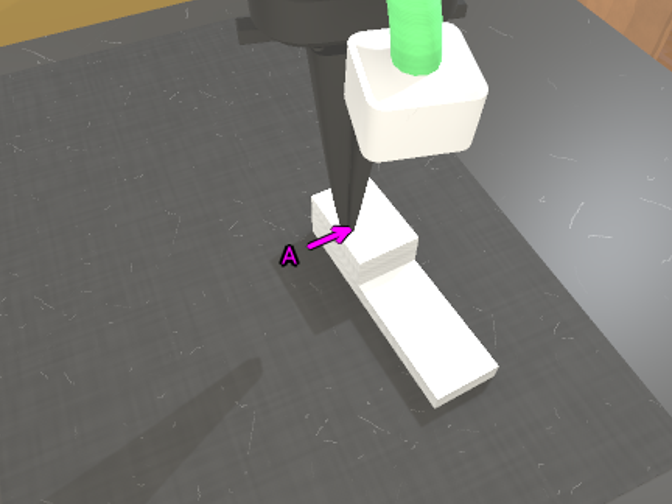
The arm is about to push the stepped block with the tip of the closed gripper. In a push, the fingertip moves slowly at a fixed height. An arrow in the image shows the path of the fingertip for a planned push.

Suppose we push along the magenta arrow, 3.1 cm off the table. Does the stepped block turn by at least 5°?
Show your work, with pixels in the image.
The push goes from (309, 246) to (347, 230).
In the image, it goes mostly right.
The center of mass is at (381, 263). Projected to the push's height, it's at (383, 246).
The push's line passes above the center of mass.
Pushing right, above the center of mass, turns it clockwise.
Answer: Yes
